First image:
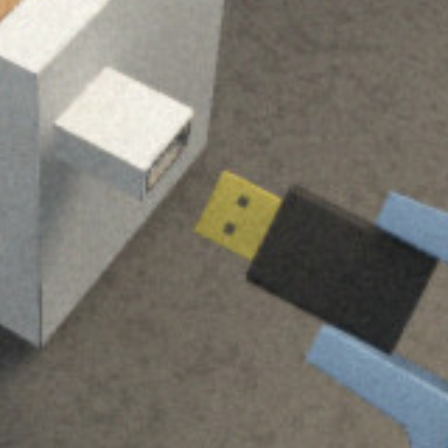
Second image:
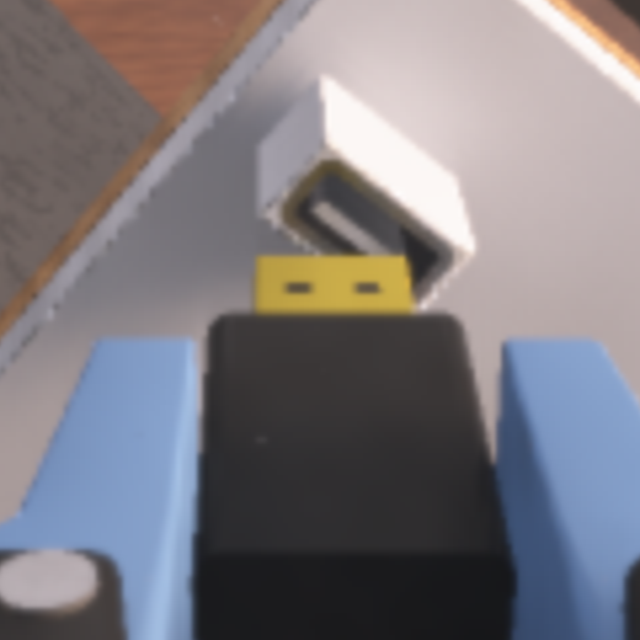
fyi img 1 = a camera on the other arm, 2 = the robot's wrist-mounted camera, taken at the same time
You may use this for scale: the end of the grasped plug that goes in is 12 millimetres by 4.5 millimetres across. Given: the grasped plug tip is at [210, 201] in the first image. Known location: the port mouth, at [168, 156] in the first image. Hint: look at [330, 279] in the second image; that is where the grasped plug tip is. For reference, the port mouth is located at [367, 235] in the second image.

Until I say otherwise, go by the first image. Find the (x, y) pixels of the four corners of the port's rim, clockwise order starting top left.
[187, 124], [185, 143], [148, 188], [150, 170]

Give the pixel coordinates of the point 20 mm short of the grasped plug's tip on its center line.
[310, 252]

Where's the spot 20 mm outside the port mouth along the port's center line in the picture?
[265, 206]

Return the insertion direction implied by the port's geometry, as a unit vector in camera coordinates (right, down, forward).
[-0.82, -0.45, 0.36]

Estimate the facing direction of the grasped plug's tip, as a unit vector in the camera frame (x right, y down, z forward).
[-0.85, -0.45, 0.29]

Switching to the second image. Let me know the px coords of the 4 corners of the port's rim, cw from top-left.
[330, 168], [443, 256], [403, 299], [290, 213]

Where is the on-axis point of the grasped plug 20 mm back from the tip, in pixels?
[339, 415]

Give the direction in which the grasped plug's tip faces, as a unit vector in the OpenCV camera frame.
[-0.01, -0.44, 0.90]

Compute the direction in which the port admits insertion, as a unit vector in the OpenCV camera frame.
[0.00, -0.37, 0.93]

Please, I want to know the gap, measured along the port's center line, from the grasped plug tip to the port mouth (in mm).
10.8

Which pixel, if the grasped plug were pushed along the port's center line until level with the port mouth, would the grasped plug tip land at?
[326, 229]

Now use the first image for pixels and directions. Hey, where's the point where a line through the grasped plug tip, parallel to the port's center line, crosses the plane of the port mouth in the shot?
[158, 174]

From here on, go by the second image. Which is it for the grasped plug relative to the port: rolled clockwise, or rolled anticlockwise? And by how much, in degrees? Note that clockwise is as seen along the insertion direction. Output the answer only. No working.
39° anticlockwise

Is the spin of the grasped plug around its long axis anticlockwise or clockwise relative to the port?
Anticlockwise

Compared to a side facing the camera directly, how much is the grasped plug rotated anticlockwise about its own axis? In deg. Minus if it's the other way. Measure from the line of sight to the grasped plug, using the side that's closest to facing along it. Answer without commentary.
-5

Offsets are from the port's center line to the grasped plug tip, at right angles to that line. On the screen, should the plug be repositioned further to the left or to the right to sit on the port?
It should be repositioned further to the right.

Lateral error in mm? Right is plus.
-3.5 mm

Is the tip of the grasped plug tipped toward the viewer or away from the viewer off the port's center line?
Toward

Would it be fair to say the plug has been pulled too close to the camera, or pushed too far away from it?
pulled

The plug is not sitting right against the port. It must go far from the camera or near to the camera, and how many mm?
Far from the camera, by 0.9 mm.
